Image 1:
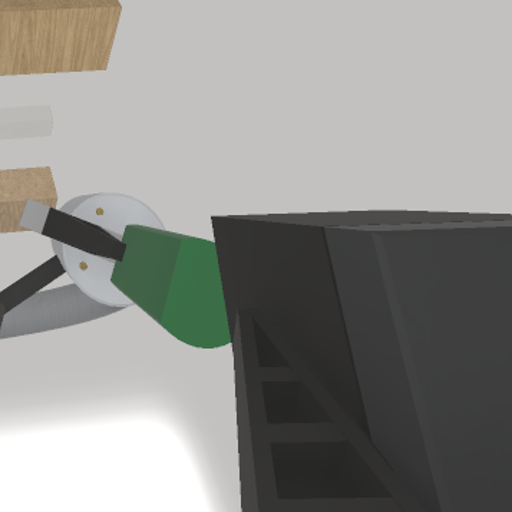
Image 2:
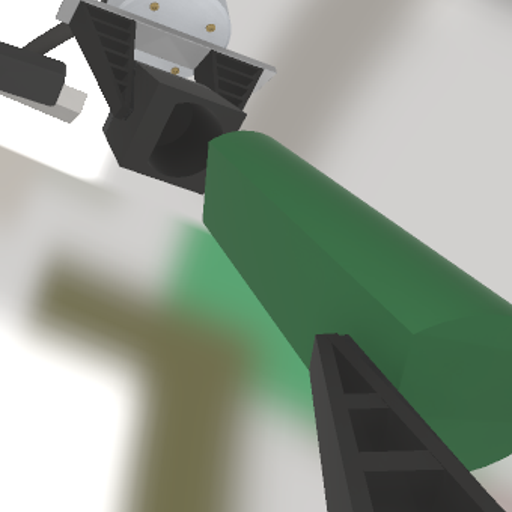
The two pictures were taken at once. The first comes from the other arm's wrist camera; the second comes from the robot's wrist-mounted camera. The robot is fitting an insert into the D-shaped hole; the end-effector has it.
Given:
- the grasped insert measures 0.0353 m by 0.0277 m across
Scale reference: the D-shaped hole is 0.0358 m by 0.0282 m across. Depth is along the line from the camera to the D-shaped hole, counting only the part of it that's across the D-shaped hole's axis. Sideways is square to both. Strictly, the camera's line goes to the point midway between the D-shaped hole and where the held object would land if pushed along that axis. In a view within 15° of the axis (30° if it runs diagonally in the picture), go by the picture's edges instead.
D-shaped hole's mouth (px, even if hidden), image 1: (318, 308)
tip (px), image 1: (200, 291)
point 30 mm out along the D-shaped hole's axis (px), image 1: (247, 283)
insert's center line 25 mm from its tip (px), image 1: (173, 278)
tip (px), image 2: (236, 181)
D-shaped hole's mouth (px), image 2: (182, 141)
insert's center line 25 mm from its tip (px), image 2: (279, 224)
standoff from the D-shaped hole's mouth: 54.6 mm
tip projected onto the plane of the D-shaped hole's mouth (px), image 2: (180, 123)
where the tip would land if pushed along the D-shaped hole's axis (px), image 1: (305, 342)
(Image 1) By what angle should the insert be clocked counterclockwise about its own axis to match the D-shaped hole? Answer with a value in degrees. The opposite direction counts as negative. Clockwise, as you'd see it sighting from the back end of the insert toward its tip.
-22.9
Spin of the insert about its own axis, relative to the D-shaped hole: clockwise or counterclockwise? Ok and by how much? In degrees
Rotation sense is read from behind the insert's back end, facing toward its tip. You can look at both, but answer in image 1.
22.9° counterclockwise
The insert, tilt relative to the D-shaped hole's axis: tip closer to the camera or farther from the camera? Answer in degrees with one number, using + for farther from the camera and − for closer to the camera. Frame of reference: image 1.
-0.7
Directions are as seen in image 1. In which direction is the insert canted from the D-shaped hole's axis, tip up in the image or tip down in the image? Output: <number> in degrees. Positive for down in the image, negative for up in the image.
0.4
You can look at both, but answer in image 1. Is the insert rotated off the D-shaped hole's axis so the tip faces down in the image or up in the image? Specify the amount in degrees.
0.4° down
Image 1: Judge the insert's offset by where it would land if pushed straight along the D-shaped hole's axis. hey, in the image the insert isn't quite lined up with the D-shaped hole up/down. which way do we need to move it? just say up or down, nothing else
up
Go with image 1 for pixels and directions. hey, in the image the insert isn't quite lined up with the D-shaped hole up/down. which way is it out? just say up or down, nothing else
down
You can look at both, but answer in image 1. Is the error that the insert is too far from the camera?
No
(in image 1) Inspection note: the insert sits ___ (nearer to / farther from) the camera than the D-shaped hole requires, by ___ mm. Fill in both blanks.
Nearer to, 1.2 mm
